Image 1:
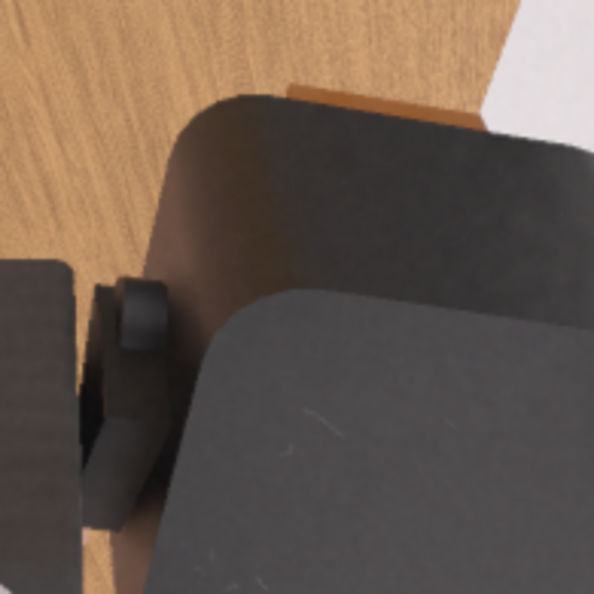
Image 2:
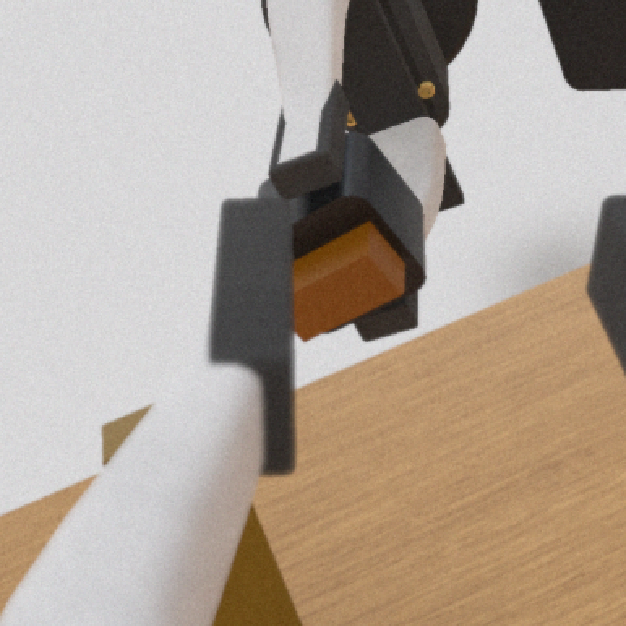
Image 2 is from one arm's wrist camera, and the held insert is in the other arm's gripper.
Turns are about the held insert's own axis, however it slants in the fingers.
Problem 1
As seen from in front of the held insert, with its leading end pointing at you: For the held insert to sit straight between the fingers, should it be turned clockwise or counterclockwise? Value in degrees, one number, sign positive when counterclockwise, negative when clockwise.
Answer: -11
